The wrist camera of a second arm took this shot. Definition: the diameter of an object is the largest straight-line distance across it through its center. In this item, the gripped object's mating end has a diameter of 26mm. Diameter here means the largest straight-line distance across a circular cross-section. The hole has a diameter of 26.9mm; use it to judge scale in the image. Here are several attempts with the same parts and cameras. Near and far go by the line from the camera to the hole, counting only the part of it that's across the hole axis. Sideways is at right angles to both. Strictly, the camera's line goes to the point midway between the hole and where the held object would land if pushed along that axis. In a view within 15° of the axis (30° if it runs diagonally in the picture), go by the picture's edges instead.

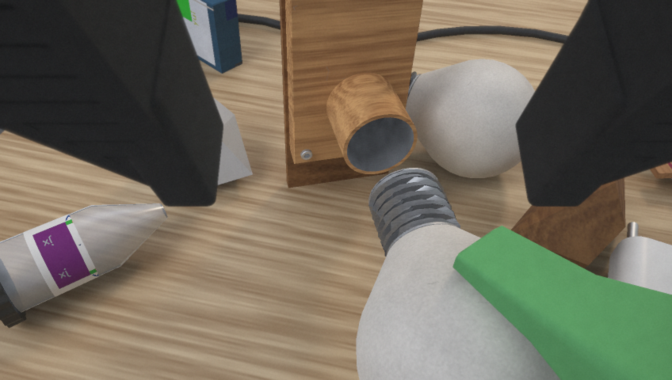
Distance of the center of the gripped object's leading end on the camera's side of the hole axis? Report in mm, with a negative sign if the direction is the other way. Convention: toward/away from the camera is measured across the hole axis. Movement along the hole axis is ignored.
+2.7

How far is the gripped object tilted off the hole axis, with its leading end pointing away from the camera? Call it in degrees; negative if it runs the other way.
+1

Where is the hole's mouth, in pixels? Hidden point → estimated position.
(380, 145)

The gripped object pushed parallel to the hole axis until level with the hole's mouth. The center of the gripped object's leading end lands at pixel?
(378, 140)

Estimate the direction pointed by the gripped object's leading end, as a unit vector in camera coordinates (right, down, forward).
[-0.19, -0.70, 0.69]

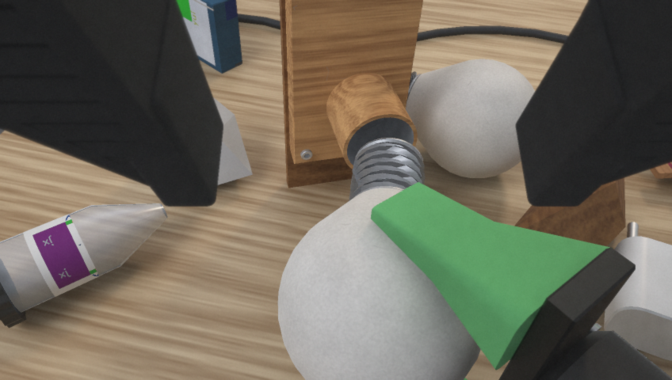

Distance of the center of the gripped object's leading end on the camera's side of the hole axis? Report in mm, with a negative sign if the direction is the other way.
+2.8

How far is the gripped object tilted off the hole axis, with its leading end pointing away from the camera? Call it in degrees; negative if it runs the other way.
+8

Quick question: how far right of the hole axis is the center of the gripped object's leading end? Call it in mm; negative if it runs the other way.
0.0

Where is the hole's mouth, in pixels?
(380, 145)

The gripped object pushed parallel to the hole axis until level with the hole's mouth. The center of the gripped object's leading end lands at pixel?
(378, 140)

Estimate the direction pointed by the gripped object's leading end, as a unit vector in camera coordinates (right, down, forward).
[0.11, -0.71, 0.70]
